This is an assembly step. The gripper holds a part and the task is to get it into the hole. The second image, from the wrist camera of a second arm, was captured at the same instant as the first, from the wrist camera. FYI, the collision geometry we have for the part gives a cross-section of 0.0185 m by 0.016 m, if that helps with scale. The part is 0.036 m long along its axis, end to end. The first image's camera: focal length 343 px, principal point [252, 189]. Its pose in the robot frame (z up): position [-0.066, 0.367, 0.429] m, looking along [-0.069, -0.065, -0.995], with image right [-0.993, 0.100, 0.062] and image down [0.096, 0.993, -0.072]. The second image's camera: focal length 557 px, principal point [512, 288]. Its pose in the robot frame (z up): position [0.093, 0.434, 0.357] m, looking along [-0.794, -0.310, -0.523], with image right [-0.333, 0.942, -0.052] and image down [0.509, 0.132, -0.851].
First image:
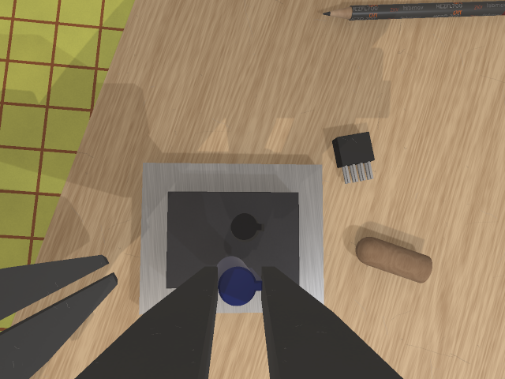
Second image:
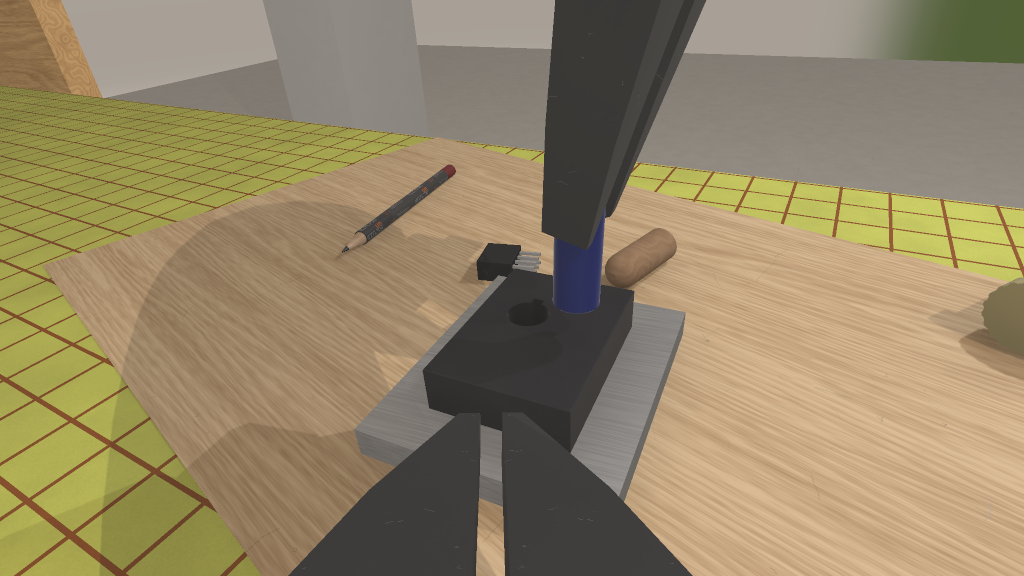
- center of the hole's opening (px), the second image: [528, 313]
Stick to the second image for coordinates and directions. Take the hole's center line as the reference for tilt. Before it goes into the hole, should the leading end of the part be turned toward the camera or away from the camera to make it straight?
away
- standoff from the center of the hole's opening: 14.5 mm
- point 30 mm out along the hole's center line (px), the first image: [247, 230]
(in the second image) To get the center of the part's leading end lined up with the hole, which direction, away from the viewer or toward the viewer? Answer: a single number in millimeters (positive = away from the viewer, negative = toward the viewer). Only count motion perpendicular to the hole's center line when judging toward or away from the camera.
15.6
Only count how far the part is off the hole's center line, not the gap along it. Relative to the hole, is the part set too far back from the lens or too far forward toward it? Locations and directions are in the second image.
Too far forward toward the lens, 15.6 mm.
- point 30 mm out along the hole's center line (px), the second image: [525, 243]
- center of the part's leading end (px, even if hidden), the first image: [230, 271]
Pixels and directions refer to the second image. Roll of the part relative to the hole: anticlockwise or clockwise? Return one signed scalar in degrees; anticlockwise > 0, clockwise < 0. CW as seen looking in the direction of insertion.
0
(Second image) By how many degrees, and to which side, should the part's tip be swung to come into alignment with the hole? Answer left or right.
2 degrees, right
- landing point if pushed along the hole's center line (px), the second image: [575, 337]
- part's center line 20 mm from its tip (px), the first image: [234, 279]
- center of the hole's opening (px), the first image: [245, 227]
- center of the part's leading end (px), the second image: [576, 303]
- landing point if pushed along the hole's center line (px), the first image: [230, 267]
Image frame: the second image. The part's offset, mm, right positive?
17.2 mm
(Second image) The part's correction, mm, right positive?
-17.2 mm
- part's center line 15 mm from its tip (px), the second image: [577, 263]
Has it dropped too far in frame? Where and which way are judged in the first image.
Yes
